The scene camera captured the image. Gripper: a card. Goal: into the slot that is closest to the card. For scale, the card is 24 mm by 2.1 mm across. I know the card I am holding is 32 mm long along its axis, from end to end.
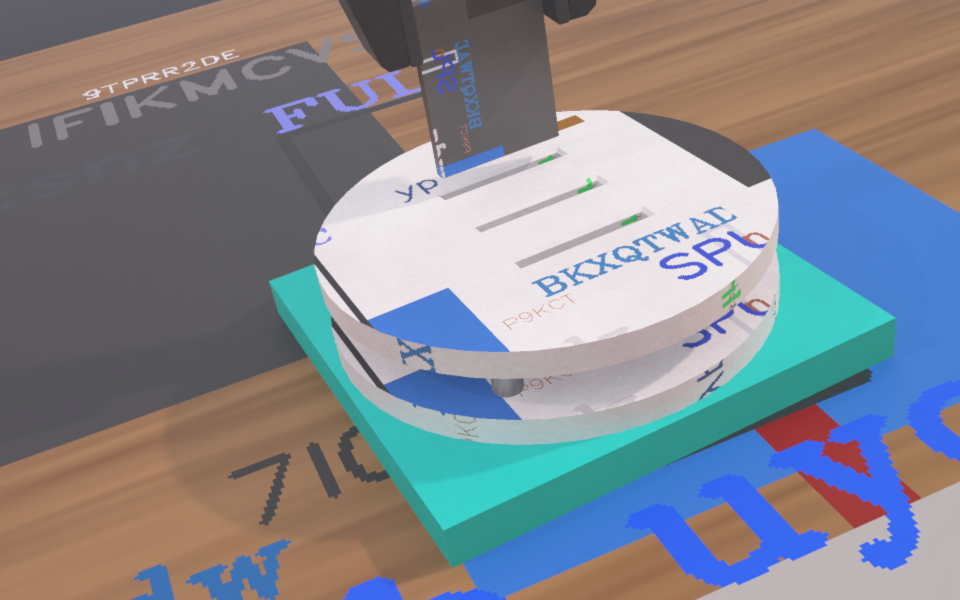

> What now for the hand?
It's lined up and straight, so push it straight in.
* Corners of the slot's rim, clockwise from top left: (439, 192), (556, 149), (563, 154), (445, 198)
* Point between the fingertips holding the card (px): (481, 36)
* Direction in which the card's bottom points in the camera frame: [0.15, 0.82, 0.55]
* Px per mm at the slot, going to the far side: 2.5
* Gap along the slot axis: 0.4 cm
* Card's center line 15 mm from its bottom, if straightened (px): (486, 79)
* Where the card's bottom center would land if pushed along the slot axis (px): (502, 173)
